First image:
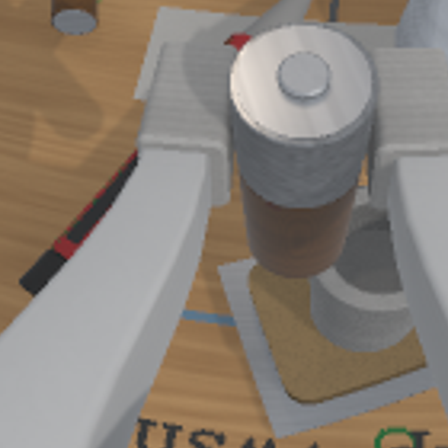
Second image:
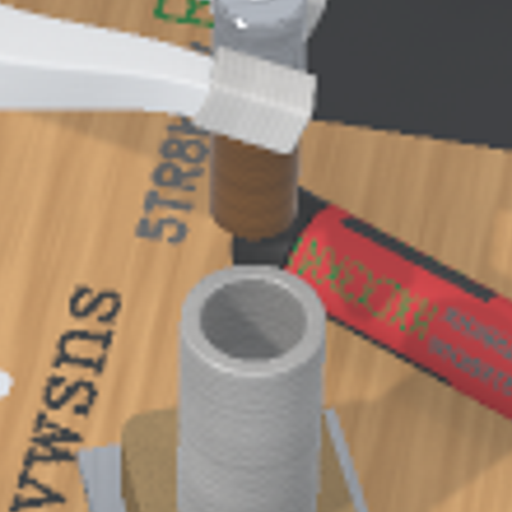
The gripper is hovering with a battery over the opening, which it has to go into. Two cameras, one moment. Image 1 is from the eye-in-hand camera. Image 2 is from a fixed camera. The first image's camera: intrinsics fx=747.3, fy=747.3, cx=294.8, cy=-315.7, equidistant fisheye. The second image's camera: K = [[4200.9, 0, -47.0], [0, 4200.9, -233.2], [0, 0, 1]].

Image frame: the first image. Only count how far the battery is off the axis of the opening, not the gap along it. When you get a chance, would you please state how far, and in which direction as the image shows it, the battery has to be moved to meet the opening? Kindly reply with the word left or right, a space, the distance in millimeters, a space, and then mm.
right 13 mm
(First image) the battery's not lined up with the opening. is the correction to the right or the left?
to the right
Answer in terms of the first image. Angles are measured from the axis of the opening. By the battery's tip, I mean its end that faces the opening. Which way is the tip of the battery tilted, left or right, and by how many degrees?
Left, 2 degrees
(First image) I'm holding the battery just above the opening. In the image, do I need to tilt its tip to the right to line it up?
Yes
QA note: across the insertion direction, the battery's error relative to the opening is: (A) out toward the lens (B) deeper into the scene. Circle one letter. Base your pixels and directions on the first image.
A
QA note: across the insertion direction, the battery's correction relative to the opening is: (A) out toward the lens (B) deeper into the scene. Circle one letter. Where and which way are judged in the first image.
B
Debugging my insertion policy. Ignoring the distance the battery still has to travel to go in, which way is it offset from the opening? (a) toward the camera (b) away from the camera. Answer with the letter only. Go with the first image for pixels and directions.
a
